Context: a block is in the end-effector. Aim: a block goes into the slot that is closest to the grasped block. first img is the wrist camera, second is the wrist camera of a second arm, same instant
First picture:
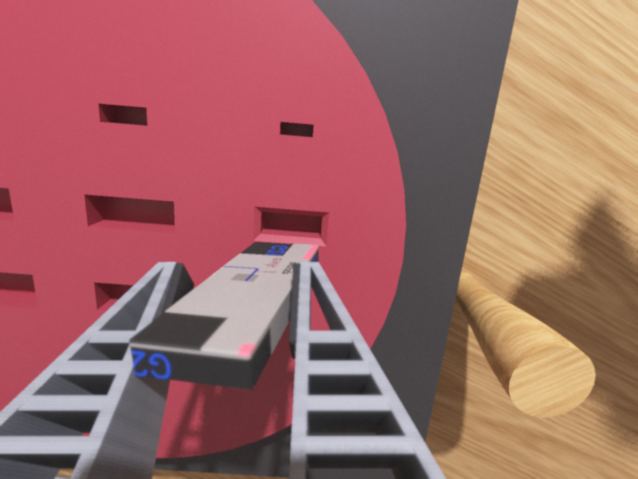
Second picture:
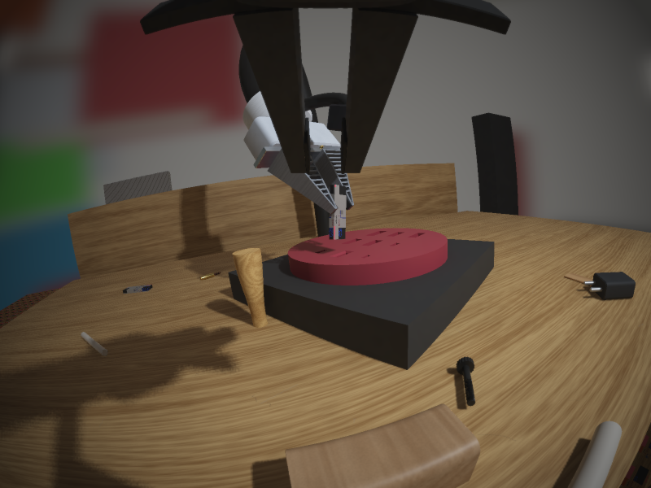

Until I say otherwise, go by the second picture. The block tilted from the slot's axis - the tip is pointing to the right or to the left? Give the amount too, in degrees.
7° left
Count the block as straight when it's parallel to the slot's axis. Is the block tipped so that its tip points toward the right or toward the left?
Its tip points toward the left.
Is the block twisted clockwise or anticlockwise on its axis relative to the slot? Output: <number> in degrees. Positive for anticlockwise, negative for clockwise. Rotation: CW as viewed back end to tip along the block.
5
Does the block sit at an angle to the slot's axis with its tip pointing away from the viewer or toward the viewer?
Toward
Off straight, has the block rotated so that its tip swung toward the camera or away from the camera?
Toward the camera
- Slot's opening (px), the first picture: [290, 226]
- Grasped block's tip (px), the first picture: [286, 253]
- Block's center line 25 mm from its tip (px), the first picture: [257, 286]
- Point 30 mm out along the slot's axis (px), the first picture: [281, 257]
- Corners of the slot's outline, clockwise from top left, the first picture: [260, 212], [322, 217], [320, 240], [259, 235]
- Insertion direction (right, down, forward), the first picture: [0.00, -0.29, 0.96]
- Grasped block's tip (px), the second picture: [337, 239]
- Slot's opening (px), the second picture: [341, 253]
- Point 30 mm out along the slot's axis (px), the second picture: [338, 224]
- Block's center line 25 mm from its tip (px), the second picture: [337, 214]
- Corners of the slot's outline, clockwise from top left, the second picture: [332, 256], [345, 251], [351, 251], [337, 256]
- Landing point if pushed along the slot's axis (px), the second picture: [338, 253]
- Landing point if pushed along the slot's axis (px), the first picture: [290, 238]
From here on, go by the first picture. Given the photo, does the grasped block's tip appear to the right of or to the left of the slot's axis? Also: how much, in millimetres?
1.1 mm right
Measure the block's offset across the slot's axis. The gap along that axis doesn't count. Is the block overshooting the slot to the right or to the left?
right
